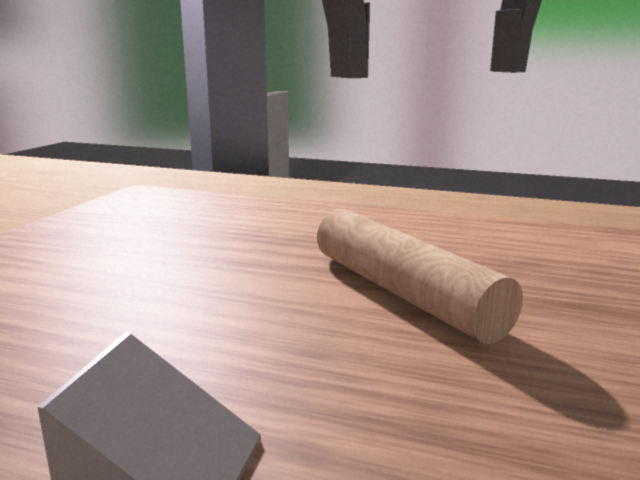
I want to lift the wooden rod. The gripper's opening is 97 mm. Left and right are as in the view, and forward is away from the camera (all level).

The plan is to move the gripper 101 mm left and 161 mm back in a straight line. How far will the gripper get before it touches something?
All the way
